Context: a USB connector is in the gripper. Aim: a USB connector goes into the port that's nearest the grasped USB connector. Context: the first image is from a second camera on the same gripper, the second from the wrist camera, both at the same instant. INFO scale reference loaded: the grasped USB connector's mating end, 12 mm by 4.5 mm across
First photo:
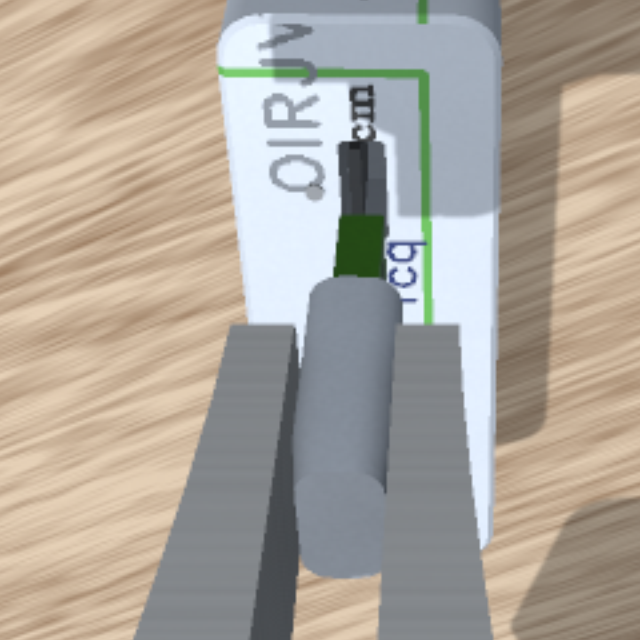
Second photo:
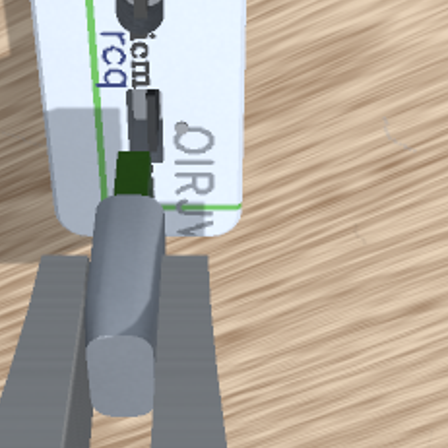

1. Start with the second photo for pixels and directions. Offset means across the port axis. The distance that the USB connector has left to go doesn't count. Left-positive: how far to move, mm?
-0.6 mm
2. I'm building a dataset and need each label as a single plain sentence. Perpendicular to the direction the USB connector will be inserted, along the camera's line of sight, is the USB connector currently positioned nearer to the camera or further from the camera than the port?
It is positioned further from the camera.
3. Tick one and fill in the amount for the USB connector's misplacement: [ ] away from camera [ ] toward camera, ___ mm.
Away from camera, 0.9 mm
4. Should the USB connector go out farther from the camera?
No
